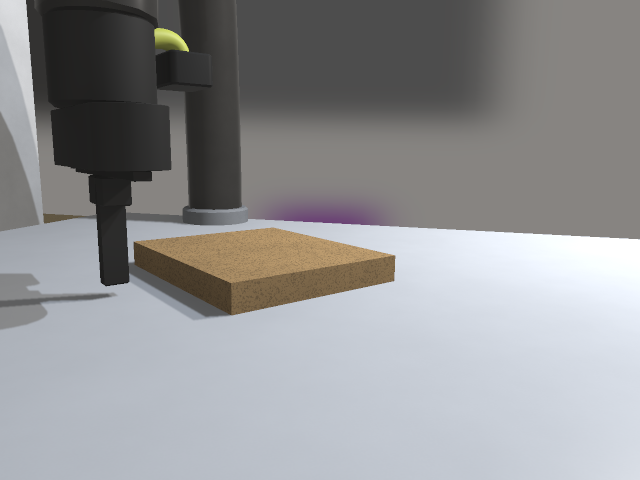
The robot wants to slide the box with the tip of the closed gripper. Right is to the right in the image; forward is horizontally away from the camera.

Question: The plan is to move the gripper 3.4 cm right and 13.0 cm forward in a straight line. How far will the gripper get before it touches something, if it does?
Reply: About 4.5 cm
